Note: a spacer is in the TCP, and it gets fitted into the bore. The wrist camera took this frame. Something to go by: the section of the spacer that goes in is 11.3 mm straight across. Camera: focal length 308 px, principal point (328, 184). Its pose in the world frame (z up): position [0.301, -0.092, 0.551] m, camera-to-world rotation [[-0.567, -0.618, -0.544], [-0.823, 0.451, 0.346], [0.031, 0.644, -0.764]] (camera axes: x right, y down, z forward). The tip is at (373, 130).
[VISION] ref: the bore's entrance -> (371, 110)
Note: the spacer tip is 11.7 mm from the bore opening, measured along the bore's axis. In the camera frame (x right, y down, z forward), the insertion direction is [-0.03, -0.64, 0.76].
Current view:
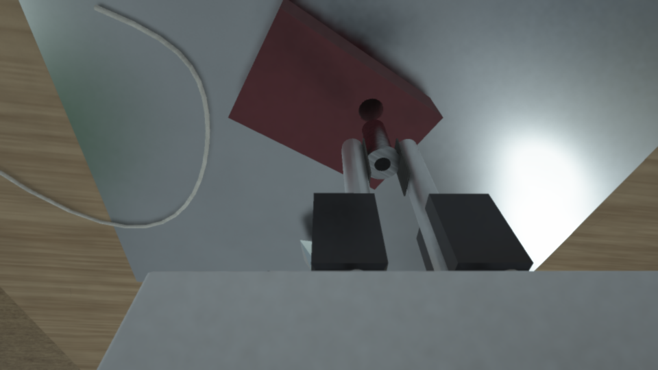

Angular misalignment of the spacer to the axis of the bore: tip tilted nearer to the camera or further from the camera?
Further
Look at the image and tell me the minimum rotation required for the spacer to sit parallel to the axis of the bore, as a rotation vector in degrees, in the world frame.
[0, -2, 0]
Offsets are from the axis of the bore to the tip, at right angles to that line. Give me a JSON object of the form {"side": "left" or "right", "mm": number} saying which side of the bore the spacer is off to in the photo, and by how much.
{"side": "left", "mm": 1}
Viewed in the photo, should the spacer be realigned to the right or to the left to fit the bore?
Right
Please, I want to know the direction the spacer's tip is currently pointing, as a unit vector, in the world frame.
[-0.04, 0.00, -1.00]
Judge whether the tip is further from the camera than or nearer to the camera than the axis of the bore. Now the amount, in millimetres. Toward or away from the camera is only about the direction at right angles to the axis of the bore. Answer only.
Further, 4 mm
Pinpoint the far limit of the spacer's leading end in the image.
(376, 139)
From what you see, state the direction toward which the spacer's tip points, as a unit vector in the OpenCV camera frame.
[-0.01, -0.62, 0.78]
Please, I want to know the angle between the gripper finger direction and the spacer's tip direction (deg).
0°
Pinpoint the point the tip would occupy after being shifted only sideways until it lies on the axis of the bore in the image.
(374, 121)
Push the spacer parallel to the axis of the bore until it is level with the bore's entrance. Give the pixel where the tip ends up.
(370, 118)
